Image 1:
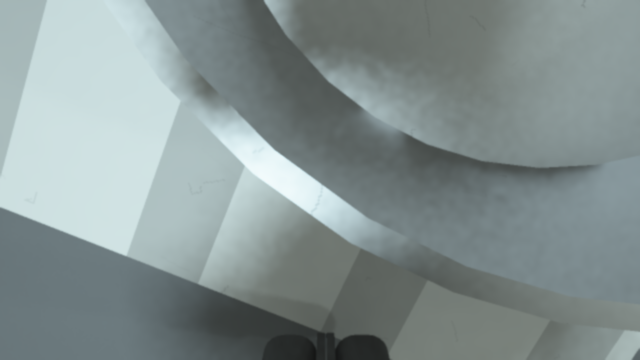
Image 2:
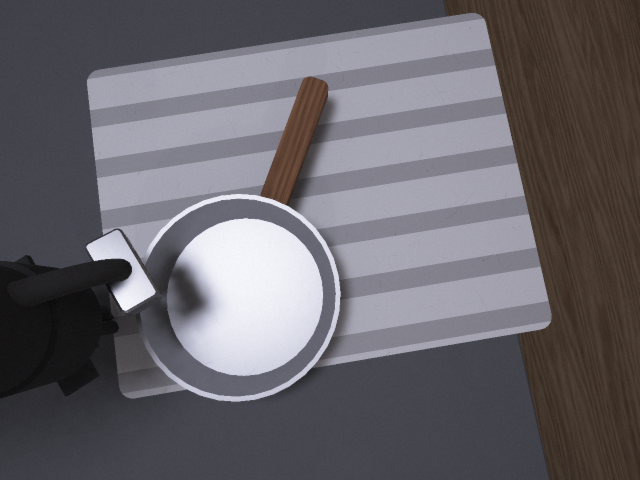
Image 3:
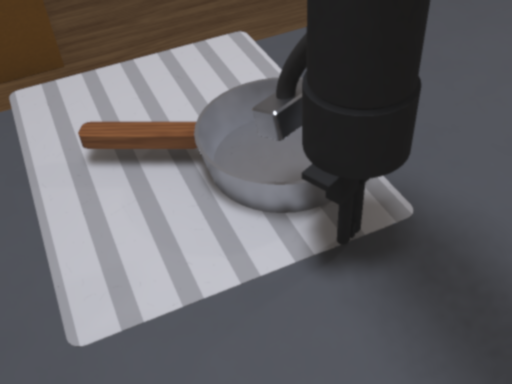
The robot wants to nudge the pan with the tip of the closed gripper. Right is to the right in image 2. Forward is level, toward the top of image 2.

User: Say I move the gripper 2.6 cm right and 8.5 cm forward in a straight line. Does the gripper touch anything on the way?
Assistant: No
